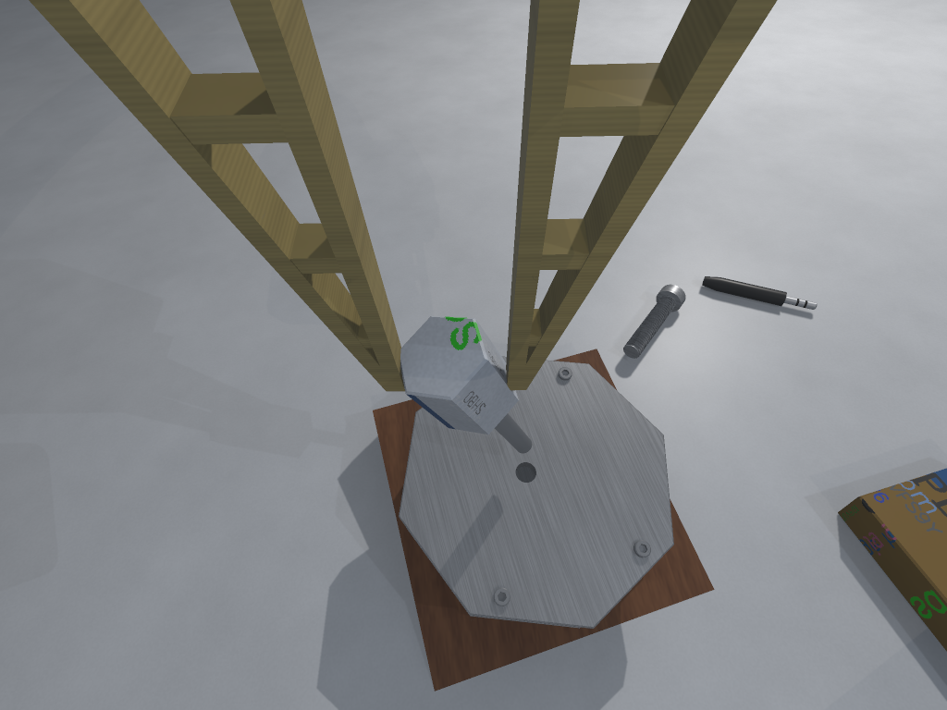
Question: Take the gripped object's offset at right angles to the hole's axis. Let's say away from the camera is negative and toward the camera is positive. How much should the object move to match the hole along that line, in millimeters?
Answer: +5.1 mm

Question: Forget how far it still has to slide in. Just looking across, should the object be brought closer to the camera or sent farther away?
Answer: closer

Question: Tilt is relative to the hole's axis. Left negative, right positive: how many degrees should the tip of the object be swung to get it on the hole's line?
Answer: -19°

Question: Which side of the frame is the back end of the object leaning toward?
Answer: Left

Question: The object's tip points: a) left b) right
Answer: b

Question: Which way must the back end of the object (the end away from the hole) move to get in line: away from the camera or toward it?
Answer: Away from the camera

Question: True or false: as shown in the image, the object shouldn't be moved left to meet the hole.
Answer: True

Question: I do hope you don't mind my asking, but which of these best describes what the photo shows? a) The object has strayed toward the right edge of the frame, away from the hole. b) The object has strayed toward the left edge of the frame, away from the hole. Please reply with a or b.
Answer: b

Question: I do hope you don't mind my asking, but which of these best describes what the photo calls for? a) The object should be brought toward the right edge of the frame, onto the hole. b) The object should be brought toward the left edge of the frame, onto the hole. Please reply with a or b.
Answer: a
